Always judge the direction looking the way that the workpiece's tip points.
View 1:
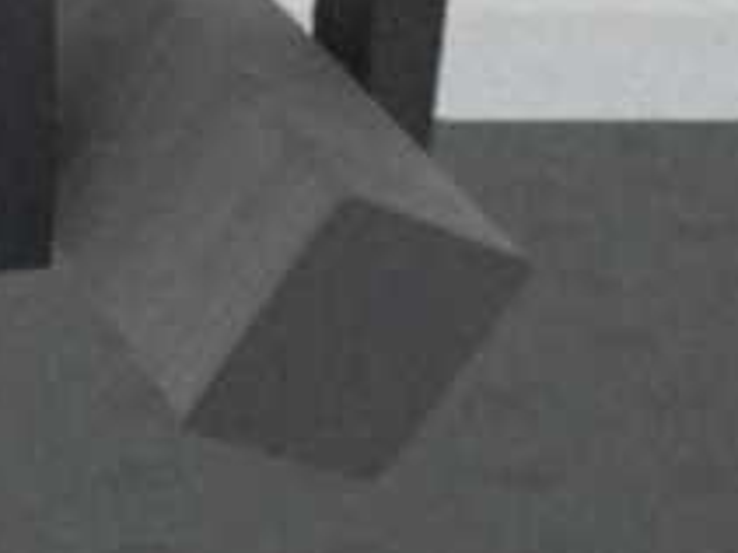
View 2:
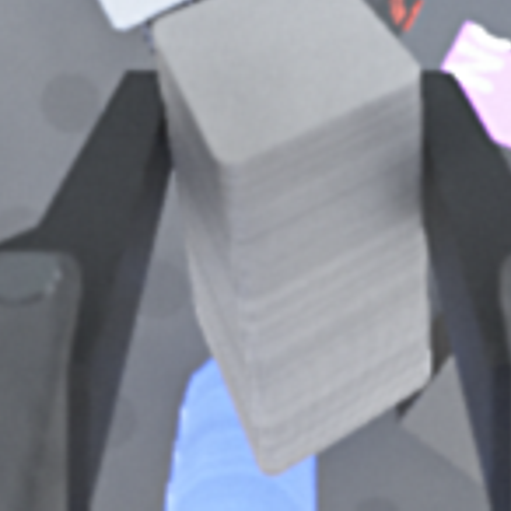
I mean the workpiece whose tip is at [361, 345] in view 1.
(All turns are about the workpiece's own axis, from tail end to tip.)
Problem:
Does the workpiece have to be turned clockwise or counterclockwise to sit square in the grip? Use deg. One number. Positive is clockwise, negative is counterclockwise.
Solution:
26
